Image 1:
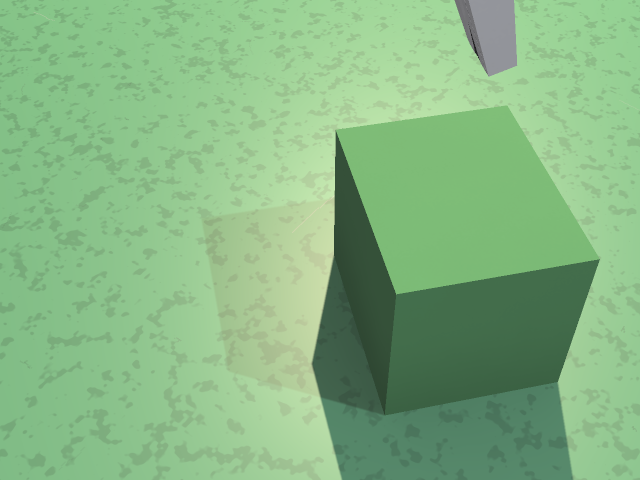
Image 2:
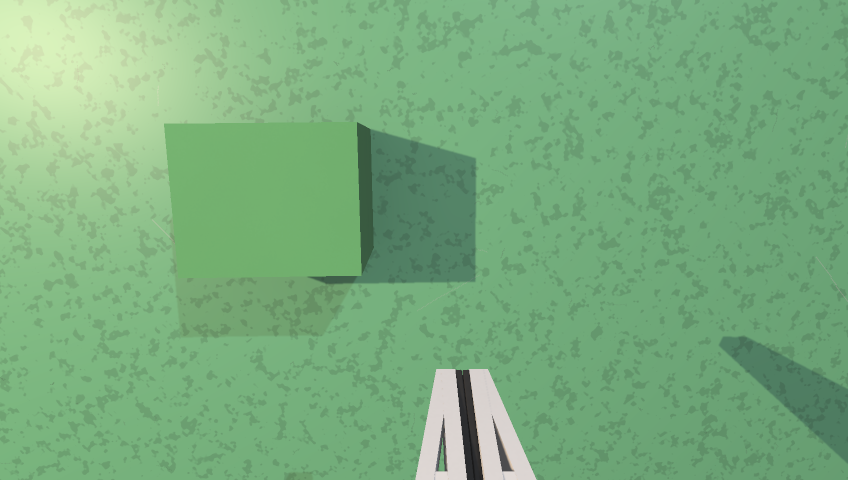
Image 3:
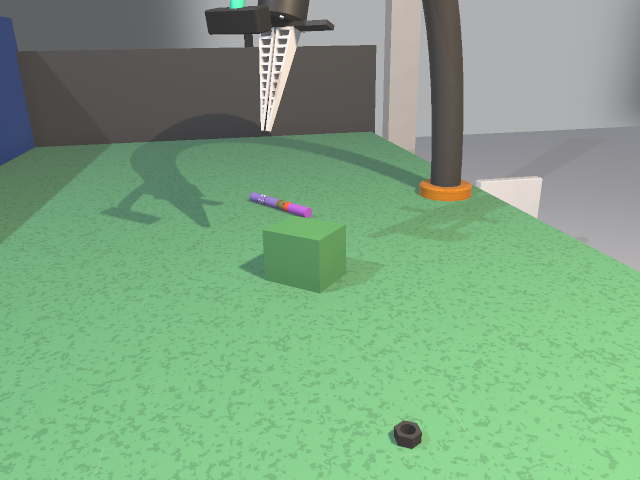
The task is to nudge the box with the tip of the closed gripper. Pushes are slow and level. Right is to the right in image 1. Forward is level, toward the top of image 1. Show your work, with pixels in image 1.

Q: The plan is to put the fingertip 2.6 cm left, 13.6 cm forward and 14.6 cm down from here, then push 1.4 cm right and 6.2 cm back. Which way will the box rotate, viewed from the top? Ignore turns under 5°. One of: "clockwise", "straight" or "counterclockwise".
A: Center of mass: (447, 256)
Path: (326, 168) to (366, 286)
Looking along the push, its line passes 2.5 cm right of the center of mass.
Pushing on the right turns it counterclockwise.
Answer: counterclockwise
